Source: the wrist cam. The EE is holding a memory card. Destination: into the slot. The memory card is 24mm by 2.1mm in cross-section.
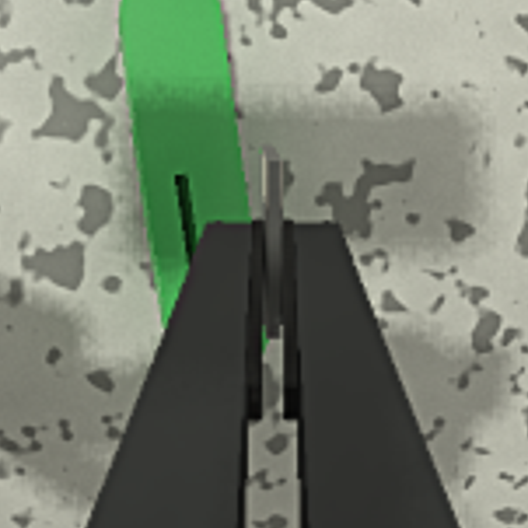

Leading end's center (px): (266, 215)
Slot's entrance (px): (189, 234)
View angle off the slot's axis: 11°
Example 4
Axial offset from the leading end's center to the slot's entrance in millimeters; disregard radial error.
Can't tell exactly from nearly end-on: probably 22 to 39 mm. A look from the side would settle it.
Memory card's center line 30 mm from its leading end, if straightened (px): (315, 243)
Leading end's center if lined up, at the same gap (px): (210, 258)
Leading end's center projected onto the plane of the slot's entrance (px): (236, 198)
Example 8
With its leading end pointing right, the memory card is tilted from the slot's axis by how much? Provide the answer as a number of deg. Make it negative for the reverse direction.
+11
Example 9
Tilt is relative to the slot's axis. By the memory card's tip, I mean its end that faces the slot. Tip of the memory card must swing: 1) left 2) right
1
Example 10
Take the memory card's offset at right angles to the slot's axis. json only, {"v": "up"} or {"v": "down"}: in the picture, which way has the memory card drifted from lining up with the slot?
{"v": "up"}
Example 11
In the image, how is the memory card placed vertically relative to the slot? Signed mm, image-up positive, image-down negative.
+7.3 mm
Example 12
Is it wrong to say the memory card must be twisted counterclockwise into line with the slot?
No
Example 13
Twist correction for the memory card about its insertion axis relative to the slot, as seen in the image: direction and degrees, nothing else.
counterclockwise 9°
